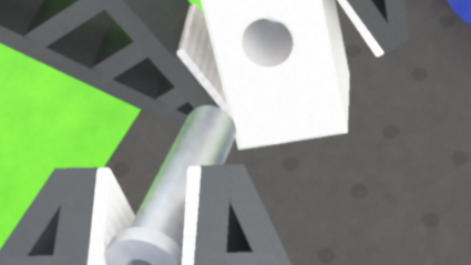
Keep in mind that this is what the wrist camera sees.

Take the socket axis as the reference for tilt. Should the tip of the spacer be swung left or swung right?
It should be swung left.
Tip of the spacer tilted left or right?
Right
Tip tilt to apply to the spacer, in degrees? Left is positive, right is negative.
+5°
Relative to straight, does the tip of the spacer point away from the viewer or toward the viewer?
toward
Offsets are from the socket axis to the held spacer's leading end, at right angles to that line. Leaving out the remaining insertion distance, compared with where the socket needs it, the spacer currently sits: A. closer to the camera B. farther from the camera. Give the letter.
B
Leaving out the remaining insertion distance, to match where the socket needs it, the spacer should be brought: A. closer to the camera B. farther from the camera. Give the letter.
A
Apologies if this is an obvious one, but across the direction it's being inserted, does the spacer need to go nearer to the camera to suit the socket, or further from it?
nearer
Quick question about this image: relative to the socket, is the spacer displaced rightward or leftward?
It's displaced leftward.
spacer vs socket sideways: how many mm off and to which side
4 mm, left
